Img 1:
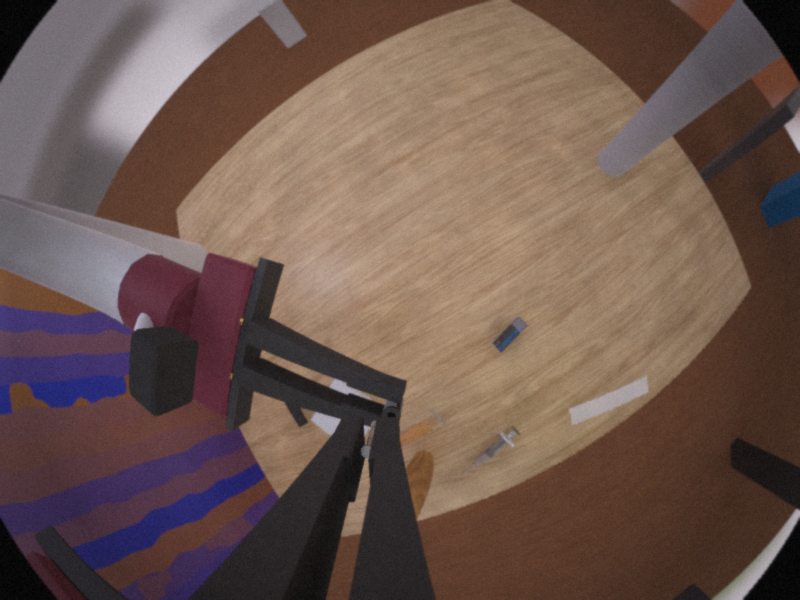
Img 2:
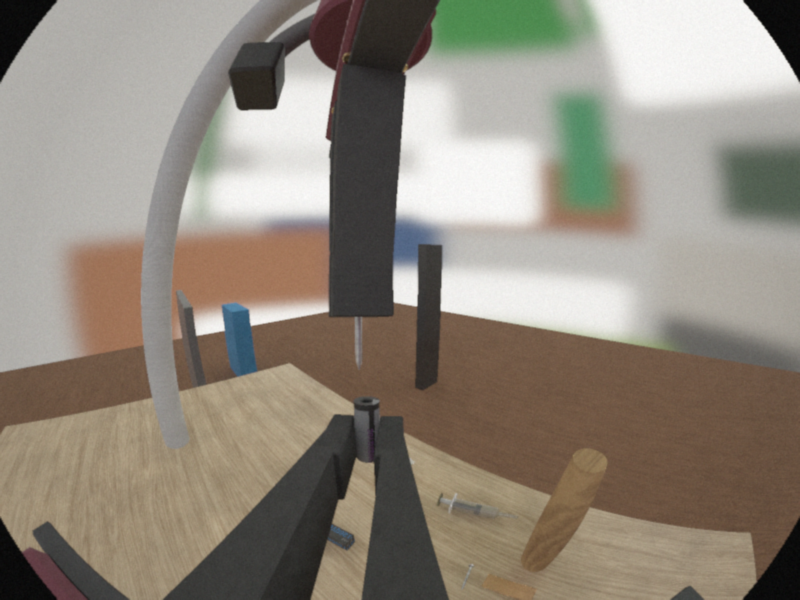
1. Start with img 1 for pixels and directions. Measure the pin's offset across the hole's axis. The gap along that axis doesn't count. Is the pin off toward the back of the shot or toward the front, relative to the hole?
Toward the front

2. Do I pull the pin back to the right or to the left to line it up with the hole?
right

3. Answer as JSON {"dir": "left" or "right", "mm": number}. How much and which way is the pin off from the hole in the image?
{"dir": "left", "mm": 6.4}

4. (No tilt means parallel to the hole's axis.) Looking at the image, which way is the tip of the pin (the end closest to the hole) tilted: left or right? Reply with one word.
left
